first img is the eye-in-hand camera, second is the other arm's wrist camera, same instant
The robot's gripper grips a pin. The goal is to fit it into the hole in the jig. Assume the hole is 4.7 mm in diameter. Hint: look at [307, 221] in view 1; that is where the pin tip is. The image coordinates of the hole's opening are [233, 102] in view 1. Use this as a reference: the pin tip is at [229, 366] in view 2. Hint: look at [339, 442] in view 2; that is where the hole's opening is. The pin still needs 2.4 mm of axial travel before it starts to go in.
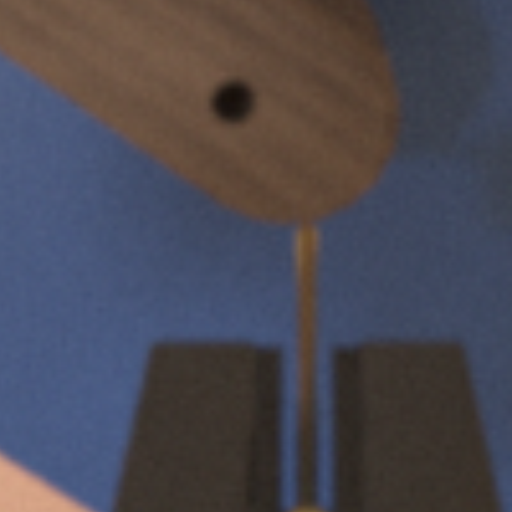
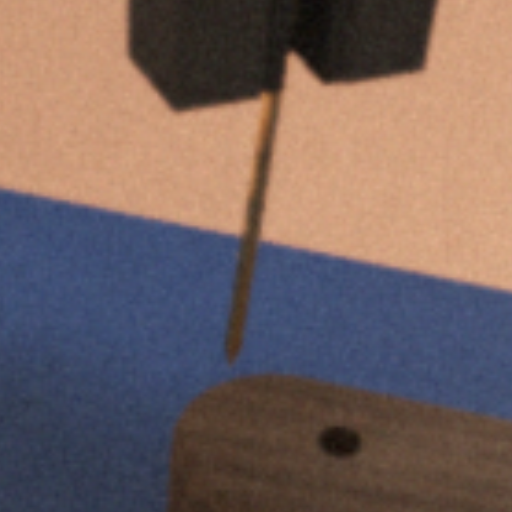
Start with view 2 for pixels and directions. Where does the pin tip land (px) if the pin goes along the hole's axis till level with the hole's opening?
[228, 383]
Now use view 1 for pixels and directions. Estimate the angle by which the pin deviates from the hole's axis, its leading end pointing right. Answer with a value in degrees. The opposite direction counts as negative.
3
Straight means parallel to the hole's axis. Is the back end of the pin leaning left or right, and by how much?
Left, 3°
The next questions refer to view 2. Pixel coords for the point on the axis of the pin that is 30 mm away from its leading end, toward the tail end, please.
[267, 128]
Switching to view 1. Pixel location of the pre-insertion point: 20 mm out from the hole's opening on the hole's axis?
[238, 177]
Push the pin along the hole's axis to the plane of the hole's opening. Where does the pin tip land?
[305, 212]
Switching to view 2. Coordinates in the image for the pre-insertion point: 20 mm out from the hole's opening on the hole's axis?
[361, 292]
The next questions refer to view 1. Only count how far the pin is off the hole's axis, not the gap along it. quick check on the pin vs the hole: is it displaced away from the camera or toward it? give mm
away from the camera, 12.5 mm
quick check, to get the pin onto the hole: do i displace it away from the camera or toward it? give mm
toward the camera, 12.5 mm
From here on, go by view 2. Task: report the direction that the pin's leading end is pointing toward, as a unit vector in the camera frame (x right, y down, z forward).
[-0.11, 0.74, 0.67]
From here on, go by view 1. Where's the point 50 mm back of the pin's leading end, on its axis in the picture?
[307, 475]
